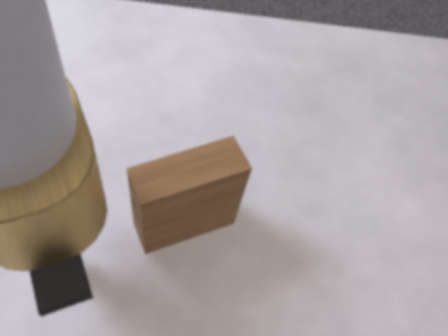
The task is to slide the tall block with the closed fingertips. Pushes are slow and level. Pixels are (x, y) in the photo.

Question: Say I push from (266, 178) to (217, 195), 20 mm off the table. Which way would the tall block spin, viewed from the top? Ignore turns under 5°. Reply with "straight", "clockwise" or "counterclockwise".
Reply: straight
